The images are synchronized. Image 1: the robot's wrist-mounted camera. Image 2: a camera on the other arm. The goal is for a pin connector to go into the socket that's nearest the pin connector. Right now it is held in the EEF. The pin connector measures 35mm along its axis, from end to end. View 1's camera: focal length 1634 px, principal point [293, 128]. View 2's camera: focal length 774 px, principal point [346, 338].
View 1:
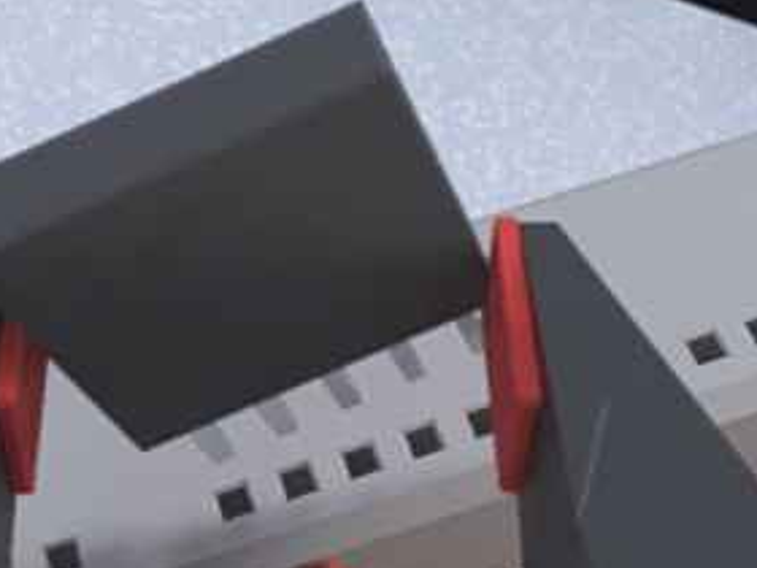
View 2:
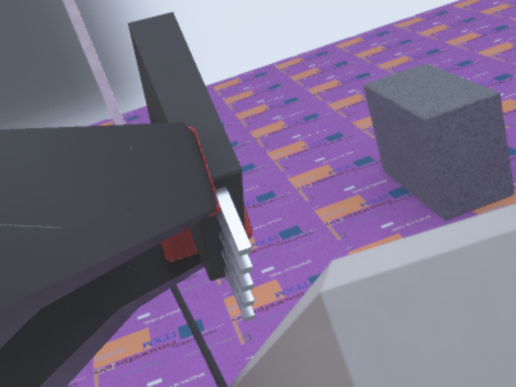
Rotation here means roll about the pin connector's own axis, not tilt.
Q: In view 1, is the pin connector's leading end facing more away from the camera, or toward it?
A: Away
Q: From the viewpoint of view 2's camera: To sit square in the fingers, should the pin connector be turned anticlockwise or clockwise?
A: Anticlockwise
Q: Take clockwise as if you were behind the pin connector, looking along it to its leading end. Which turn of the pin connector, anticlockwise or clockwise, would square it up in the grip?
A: Clockwise
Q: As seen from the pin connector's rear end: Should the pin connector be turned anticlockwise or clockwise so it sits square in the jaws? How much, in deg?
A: 14.8° clockwise
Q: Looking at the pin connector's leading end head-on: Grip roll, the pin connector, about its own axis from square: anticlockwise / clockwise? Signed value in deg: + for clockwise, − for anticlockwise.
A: 14.8
